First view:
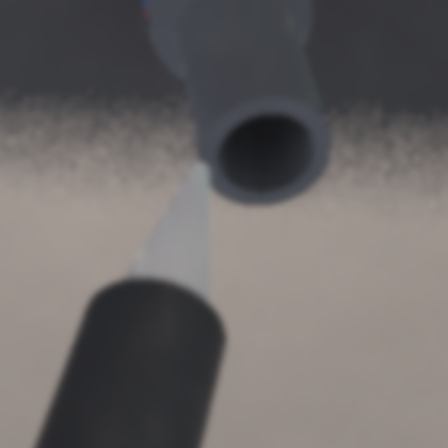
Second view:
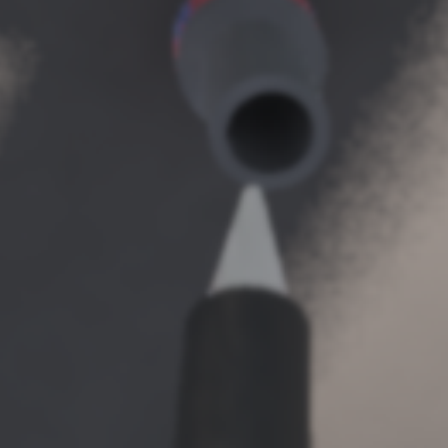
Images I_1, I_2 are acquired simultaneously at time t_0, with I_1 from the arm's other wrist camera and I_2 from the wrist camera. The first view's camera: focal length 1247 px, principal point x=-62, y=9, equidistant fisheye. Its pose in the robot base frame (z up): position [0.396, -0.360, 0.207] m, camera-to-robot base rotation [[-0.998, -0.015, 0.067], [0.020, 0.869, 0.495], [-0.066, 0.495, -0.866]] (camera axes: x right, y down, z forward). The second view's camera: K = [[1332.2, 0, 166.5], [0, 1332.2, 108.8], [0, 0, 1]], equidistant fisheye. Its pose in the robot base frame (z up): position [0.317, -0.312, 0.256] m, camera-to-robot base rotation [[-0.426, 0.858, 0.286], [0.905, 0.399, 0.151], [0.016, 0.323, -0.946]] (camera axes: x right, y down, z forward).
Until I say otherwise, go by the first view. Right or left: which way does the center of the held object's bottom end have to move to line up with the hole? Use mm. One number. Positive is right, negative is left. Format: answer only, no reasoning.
+8.4

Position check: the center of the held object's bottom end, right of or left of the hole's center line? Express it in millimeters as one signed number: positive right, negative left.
-8.4

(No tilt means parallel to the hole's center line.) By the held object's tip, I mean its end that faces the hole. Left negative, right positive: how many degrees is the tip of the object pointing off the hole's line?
15.3°

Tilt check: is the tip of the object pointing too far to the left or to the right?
right
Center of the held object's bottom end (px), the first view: x=200, y=170
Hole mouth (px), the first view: x=266, y=153
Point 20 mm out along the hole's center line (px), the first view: x=293, y=261
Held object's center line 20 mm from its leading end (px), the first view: x=169, y=279
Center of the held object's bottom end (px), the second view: x=252, y=192
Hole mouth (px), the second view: x=270, y=133
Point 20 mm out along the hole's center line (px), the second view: x=284, y=188
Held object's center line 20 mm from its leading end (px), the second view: x=249, y=288
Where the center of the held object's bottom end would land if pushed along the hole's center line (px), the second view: x=251, y=187
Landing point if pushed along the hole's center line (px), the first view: x=198, y=162

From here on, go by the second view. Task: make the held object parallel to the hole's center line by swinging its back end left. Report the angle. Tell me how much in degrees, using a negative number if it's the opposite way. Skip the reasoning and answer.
-8.3

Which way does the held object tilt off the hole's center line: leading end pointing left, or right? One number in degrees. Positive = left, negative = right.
-8.3

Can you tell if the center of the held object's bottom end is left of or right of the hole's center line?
Left
